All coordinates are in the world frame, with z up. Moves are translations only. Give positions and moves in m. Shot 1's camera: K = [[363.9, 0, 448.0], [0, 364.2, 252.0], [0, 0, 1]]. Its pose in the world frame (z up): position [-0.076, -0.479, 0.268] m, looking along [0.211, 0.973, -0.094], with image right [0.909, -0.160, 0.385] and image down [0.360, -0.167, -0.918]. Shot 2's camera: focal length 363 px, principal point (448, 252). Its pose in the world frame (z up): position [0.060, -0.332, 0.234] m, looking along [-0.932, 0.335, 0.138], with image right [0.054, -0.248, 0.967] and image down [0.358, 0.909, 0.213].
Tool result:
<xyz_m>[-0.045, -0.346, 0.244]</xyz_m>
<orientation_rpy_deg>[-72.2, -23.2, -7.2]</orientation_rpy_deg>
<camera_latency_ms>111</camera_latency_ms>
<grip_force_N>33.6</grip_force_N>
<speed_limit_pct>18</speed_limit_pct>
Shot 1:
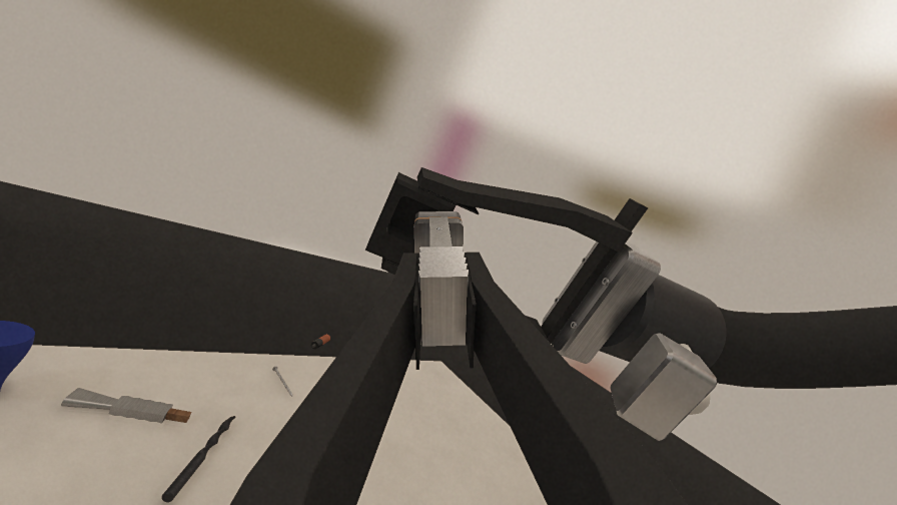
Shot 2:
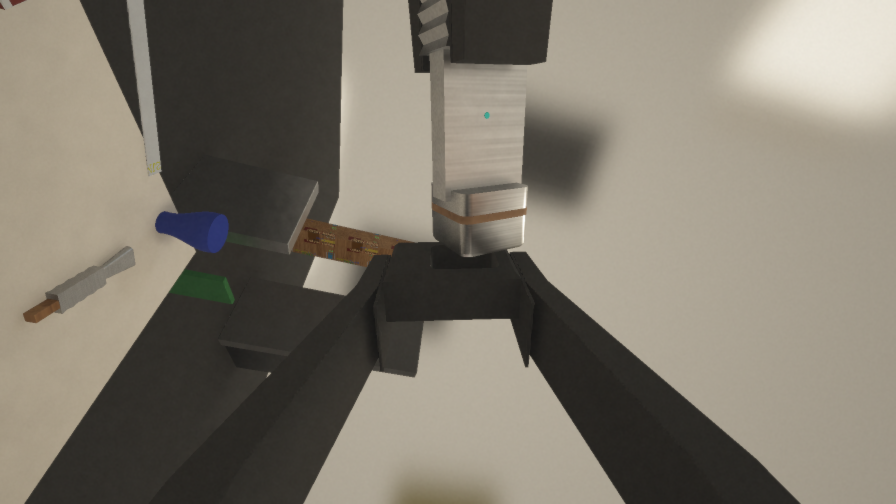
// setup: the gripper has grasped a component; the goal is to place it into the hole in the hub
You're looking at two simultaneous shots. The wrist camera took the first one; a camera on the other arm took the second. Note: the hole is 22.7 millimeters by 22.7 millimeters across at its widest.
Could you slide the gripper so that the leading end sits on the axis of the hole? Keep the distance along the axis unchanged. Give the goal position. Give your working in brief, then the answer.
Now at [-0.045, -0.346, 0.244]
Move by [-0.012, 0.001, -0.003]
x: -0.045 - 0.012 = -0.057
y: -0.346 + 0.001 = -0.345
z: 0.244 - 0.003 = 0.241
Final answer: [-0.057, -0.345, 0.241]
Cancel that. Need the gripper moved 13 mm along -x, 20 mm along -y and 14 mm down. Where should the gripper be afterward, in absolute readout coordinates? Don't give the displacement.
[-0.058, -0.366, 0.230]
